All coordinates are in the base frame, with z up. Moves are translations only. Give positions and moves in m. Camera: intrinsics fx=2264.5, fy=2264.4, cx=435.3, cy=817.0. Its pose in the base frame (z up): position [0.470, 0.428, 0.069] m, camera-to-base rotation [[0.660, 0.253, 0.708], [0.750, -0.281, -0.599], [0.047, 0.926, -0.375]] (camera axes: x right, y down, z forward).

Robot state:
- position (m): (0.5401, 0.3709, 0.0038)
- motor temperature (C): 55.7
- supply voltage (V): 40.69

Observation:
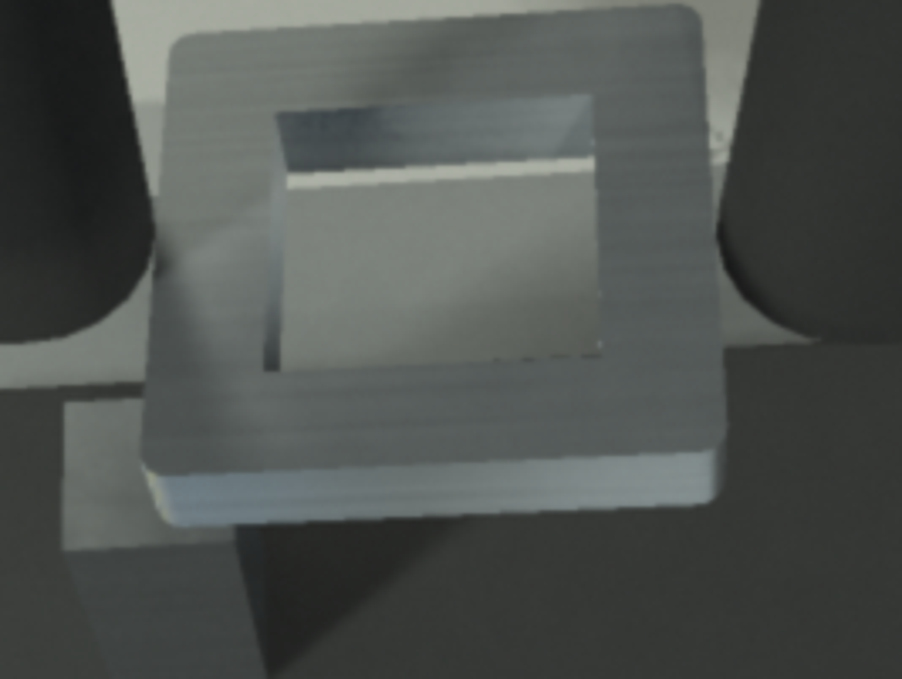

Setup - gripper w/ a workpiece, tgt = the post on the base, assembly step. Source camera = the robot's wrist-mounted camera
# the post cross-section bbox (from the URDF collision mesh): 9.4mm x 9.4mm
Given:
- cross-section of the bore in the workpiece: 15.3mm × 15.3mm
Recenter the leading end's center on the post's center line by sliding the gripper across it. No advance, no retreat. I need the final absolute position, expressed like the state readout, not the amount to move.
(0.5296, 0.3582, 0.0034)
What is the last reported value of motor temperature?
55.7 C
